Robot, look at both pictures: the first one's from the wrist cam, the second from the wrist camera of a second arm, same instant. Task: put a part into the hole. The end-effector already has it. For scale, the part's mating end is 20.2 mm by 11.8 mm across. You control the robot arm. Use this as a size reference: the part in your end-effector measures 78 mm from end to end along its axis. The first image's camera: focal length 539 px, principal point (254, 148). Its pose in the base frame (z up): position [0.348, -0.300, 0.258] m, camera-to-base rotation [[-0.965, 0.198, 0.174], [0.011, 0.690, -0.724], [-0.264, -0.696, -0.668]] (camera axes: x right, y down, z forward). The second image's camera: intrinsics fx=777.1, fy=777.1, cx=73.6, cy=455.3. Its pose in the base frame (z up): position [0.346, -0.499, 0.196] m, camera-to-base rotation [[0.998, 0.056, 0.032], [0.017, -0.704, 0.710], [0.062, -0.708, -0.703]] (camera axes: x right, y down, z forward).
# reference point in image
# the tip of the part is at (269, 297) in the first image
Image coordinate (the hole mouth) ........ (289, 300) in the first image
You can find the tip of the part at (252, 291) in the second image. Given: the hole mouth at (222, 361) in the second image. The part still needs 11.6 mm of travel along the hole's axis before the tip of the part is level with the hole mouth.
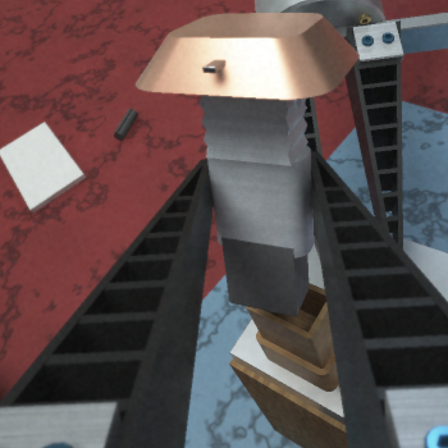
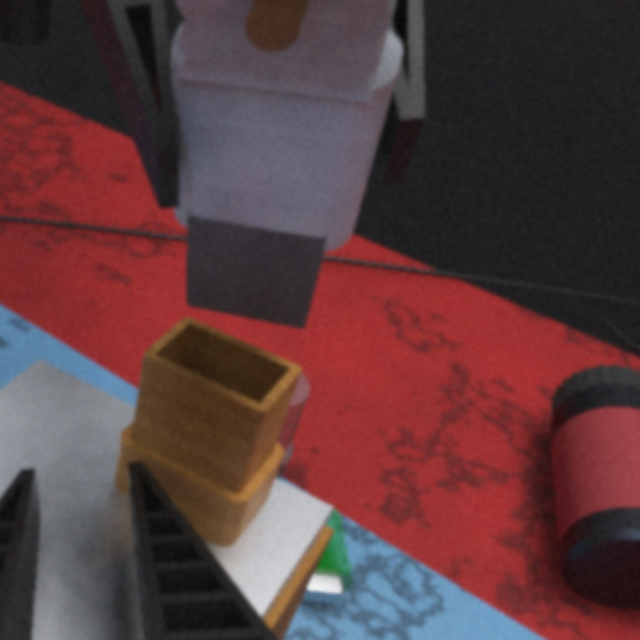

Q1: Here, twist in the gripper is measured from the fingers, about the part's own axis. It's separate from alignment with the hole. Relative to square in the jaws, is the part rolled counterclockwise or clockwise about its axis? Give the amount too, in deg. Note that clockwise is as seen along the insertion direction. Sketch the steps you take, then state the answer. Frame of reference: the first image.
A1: Across its tip, its midline runs from (239, 291) to (301, 303)
Square in the fingers, that would run from (236, 298) to (303, 295)
So it's rolled about 21° clockwise
=> 21° clockwise

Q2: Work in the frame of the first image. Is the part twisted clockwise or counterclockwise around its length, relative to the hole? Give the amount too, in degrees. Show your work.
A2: Across its tip, its midline runs from (239, 291) to (301, 303)
Matched to the hole, that would run from (243, 285) to (297, 309)
So it's rolled about 16° counterclockwise
=> 16° counterclockwise

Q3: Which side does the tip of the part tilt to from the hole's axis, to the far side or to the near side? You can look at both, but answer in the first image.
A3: Near side

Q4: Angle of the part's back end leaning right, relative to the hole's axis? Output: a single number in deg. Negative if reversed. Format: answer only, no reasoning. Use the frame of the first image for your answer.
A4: +16

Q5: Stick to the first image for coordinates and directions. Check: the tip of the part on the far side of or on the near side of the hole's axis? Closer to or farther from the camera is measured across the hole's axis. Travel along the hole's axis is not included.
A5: Near side

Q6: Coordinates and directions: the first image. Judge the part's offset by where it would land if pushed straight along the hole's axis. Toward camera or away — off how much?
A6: 3.5 mm toward the camera.

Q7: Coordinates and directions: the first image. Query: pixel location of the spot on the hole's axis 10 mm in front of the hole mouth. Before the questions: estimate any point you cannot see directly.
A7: (281, 283)

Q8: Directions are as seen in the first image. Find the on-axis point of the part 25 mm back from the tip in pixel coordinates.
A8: (263, 222)

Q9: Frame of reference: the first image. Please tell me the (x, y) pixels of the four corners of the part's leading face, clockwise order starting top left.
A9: (246, 279), (307, 290), (295, 316), (231, 303)

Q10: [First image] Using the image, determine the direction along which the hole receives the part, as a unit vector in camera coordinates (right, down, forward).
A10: [0.26, 0.70, 0.67]

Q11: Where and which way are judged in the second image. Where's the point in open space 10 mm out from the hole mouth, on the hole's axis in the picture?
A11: (234, 314)

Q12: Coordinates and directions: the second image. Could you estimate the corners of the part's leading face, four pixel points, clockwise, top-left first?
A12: (206, 256), (315, 276), (301, 329), (189, 306)

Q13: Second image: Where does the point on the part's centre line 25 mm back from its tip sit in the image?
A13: (266, 184)

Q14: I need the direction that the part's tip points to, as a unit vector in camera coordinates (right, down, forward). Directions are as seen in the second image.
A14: [0.12, 0.43, 0.89]

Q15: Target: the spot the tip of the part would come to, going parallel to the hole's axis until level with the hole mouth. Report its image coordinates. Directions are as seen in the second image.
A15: (238, 346)

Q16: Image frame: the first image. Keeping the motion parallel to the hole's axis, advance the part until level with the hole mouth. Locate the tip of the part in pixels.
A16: (279, 316)

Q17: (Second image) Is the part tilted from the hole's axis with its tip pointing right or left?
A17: Right

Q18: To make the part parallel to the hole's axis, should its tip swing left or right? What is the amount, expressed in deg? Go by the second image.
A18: 5° left
